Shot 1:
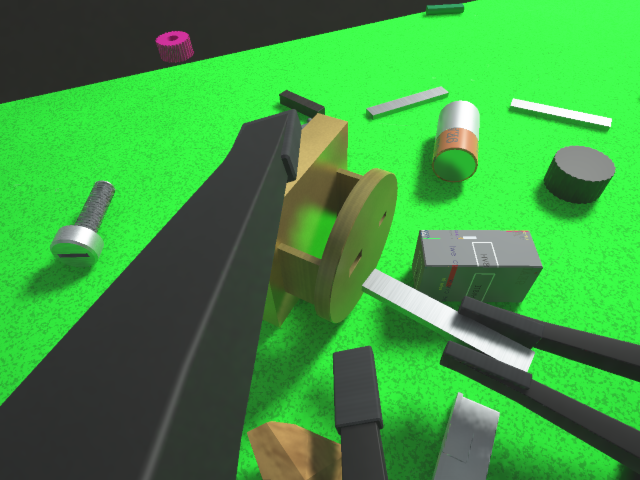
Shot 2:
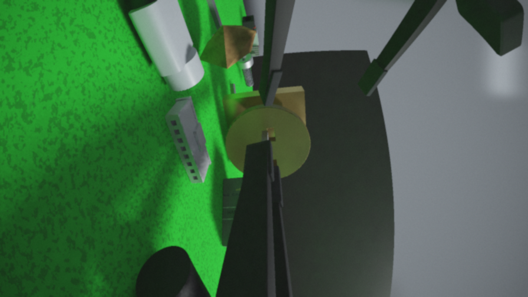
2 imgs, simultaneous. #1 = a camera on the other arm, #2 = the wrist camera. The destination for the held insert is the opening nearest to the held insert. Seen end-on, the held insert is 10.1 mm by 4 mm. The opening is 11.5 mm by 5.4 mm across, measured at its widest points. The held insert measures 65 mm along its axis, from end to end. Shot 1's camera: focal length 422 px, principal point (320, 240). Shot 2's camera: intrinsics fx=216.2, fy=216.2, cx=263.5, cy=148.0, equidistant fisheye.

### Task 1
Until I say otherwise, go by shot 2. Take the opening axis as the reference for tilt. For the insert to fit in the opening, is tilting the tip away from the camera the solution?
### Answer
No
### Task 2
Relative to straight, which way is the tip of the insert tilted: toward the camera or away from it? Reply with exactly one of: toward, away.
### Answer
away
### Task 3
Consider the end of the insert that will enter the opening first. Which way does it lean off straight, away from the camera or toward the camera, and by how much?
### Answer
Away from the camera, 7°
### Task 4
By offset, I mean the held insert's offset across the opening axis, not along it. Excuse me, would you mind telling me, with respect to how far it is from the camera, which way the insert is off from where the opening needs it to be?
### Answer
Too near the camera
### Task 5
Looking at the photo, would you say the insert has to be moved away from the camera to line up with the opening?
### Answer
Yes
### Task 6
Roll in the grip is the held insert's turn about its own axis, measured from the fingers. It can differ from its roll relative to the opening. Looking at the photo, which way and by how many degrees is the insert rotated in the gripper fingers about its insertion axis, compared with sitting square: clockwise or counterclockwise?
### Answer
clockwise, 9°
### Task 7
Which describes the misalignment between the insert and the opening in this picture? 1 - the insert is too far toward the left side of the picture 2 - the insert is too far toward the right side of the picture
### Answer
1
